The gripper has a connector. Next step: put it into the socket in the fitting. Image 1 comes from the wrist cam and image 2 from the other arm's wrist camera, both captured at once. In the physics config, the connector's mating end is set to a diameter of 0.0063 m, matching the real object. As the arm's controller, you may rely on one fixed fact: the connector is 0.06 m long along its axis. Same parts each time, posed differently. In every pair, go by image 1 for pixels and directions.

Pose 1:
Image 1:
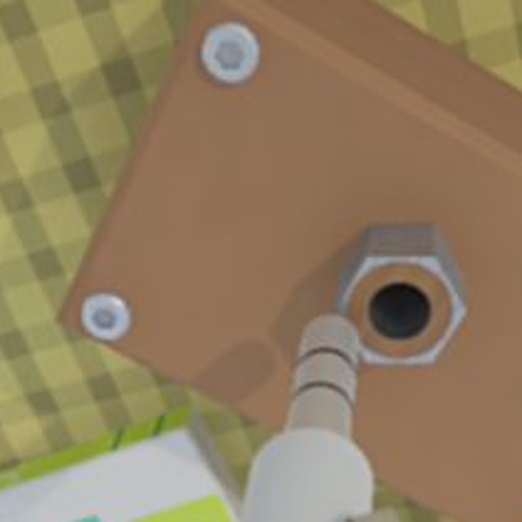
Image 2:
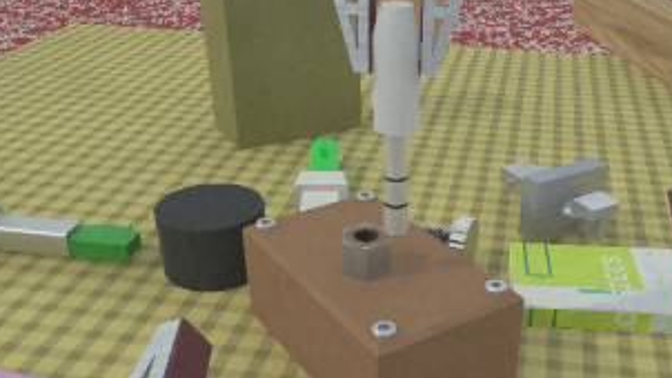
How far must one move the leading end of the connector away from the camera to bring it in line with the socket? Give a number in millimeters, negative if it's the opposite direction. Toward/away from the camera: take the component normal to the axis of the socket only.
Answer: -3.2
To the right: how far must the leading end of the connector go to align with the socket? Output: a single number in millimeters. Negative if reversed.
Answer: 7.5
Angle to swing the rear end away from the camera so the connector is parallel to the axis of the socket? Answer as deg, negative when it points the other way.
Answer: 0
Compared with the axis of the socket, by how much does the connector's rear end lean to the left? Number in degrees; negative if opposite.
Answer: 0
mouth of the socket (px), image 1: (399, 311)
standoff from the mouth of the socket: 1.3 mm

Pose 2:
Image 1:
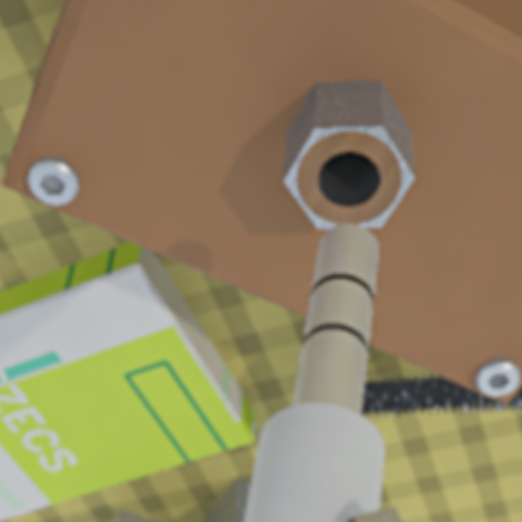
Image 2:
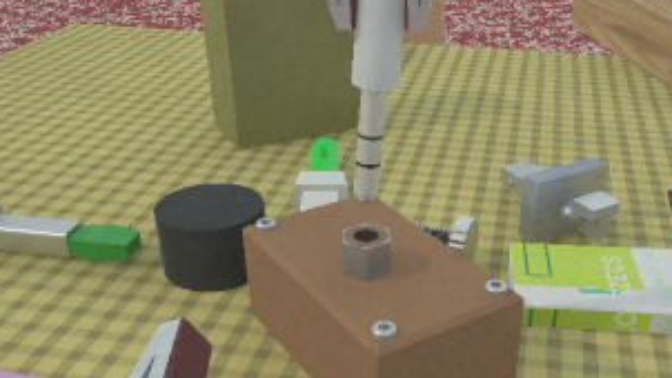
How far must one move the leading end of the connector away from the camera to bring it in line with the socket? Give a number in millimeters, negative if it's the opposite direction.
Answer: 0.0
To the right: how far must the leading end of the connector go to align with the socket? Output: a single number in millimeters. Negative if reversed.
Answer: 0.0
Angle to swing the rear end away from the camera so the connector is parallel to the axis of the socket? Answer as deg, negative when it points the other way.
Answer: -2
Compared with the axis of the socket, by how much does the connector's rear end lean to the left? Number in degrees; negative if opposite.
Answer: 5
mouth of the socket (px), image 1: (349, 179)
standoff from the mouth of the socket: 12.2 mm

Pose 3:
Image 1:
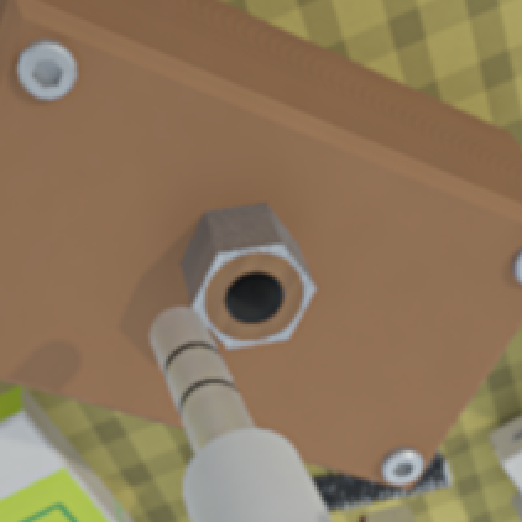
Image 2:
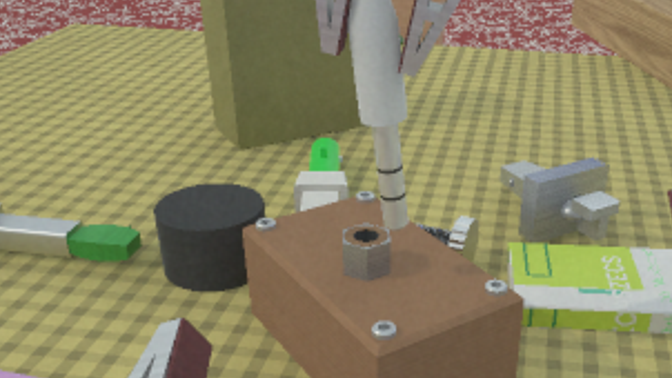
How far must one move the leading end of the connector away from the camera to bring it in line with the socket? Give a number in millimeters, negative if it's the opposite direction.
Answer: 2.7
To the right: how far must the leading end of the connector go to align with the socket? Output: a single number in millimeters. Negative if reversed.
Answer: 9.5
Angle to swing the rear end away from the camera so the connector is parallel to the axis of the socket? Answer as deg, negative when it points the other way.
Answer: 3
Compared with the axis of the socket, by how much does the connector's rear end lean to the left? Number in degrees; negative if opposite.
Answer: -5
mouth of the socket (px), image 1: (254, 297)
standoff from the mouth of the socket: 5.9 mm

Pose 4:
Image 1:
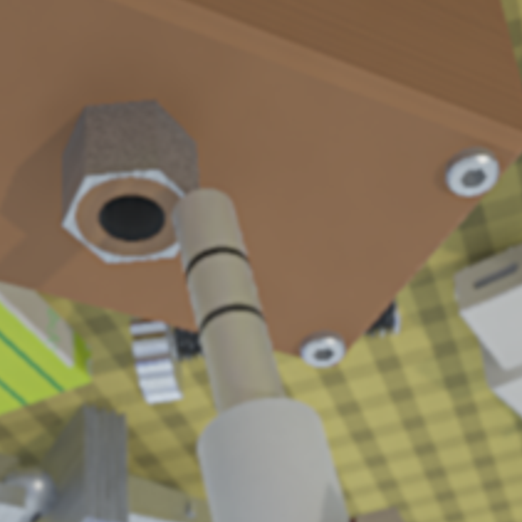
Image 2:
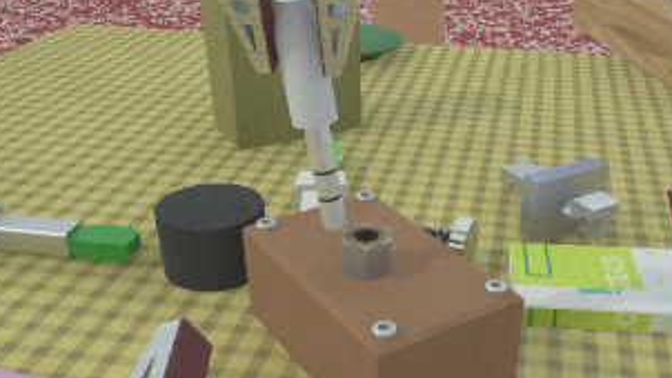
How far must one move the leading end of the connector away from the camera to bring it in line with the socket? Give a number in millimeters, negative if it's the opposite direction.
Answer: 3.7
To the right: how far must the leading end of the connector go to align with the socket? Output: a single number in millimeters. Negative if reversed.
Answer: -7.2
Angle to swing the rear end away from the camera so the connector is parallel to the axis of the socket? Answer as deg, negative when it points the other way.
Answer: 4
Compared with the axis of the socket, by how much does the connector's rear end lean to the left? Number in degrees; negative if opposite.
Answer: -7
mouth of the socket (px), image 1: (132, 218)
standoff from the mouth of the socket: 2.2 mm

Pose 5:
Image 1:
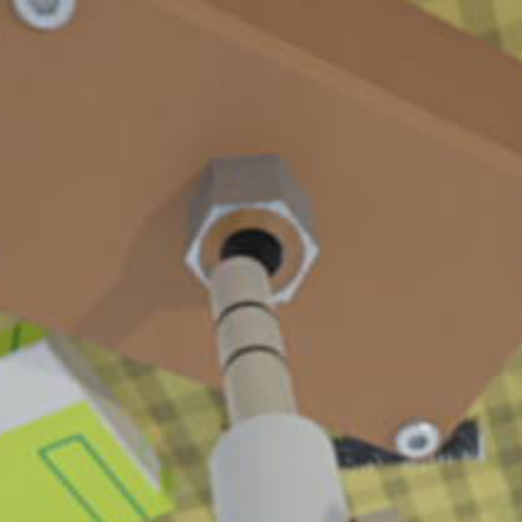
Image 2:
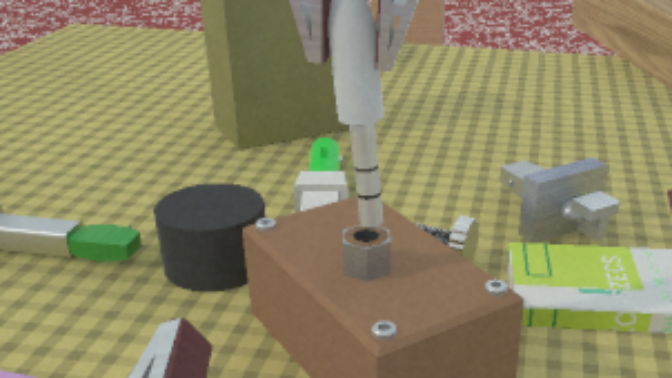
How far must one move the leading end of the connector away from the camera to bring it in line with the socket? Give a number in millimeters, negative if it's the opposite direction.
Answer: -0.5
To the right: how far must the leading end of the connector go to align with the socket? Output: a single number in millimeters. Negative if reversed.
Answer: 1.7
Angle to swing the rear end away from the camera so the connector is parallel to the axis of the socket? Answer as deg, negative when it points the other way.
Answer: 1
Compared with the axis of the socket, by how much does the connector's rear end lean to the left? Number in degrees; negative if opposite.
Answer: -5
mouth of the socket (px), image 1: (251, 255)
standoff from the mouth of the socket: 3.4 mm
